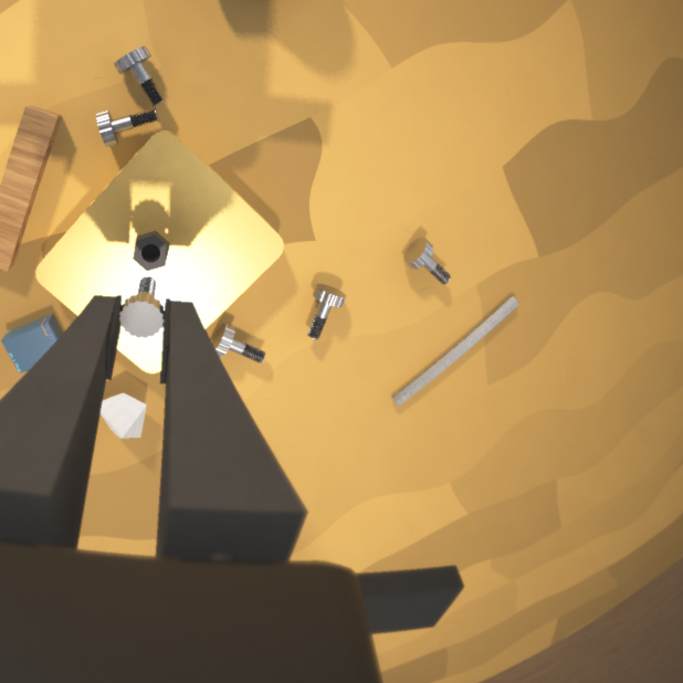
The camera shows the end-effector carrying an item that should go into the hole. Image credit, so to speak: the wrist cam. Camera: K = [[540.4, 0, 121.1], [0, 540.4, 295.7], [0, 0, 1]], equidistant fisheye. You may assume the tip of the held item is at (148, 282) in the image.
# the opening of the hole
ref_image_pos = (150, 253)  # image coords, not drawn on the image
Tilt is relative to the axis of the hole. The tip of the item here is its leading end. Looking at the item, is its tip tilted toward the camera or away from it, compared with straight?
toward
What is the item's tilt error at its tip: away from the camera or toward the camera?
The tip is off by 12.5° toward the camera.
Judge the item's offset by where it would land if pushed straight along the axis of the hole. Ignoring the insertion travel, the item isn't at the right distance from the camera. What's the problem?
It's too far from the camera.
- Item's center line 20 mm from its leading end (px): (142, 314)
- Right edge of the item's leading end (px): (156, 283)
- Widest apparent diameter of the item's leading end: 16 px
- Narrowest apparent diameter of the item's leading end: 14 px
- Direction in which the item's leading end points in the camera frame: [0.13, -0.53, 0.83]
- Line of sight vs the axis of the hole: 15.8°
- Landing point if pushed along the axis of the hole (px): (150, 264)
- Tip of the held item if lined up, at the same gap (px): (148, 270)
